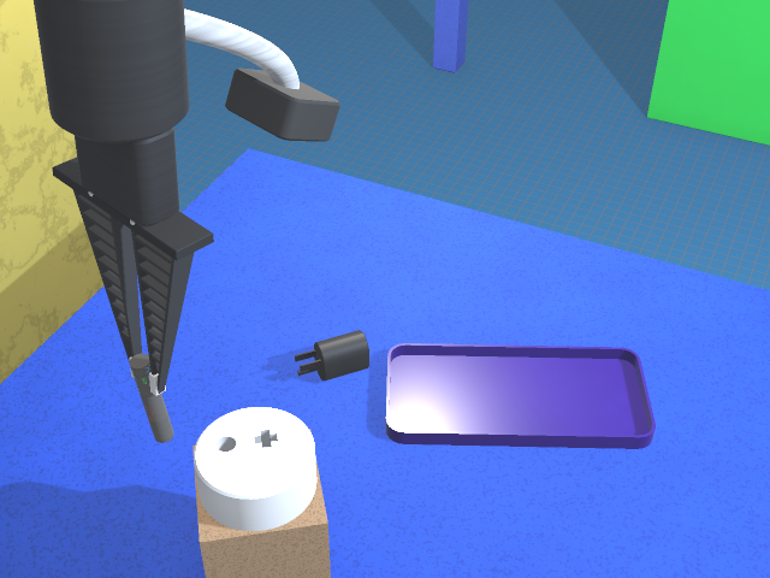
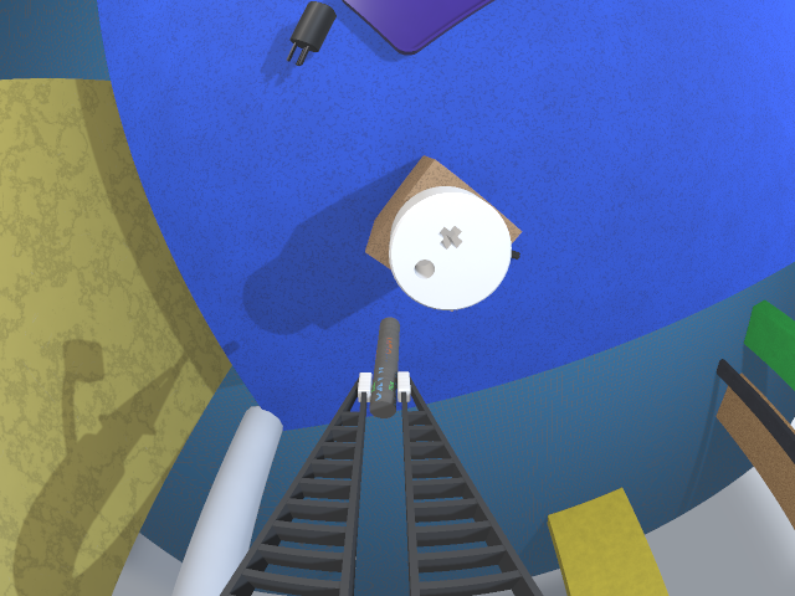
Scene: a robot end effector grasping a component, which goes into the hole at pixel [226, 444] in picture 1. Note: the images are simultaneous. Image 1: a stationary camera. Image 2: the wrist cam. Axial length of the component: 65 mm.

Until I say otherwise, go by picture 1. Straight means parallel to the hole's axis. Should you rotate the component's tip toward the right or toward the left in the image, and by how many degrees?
Toward the left, 5°

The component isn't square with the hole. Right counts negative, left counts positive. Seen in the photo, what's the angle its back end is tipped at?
5°

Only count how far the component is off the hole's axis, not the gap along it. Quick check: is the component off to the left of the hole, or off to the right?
It's off to the left.
